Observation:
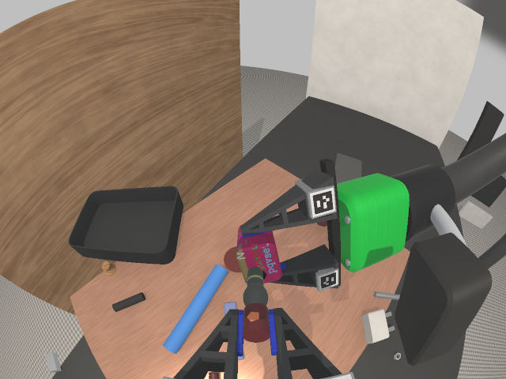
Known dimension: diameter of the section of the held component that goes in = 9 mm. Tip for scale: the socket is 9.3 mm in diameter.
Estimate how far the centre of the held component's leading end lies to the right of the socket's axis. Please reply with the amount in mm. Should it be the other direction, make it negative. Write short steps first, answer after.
Leading end at (254, 272), socket at (259, 275)
Gap along the axis ≈ 6.4 mm
Pushed straight in, it lands at (254, 265)
Its miss has a component of 3.8 px to the left
Scale that way ≈ 1.61 px/mm
Offset = 3.8 / 1.61 = 2.4 mm
So: -2.4
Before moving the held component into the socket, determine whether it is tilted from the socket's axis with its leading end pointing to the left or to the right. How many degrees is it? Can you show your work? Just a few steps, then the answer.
Leading end at (254, 272)
30 mm back along its center line: (256, 311)
If it were straight, that would be at (257, 310)
The difference has a component of 1.6 px to the left
At about 2.13 px/mm, that's 1.6 / 2.13 = 0.8 mm
Its rear end leans asin(0.8 / 30) = 2° that way, so its leading end points to the right
So: 2° right
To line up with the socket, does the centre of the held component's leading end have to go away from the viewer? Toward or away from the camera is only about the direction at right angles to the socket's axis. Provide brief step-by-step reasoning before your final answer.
Leading end at (254, 272), socket at (259, 275)
Gap along the axis ≈ 6.4 mm
Pushed straight in, it lands at (254, 265)
Its miss has a component of 10.1 px toward the viewer
Scale that way ≈ 1.22 px/mm
Offset = 10.1 / 1.22 = 8.3 mm
So: Yes
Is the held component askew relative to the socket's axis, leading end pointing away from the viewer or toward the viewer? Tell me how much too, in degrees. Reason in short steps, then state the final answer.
If it were straight, the held component would be seen about 39° from end-on
It's seen about 41° from end-on
Its rear end leans 41 - 39 = 2° away from the viewer, so its leading end points toward the viewer
So: 2° toward
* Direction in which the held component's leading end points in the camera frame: [-0.01, -0.31, 0.95]
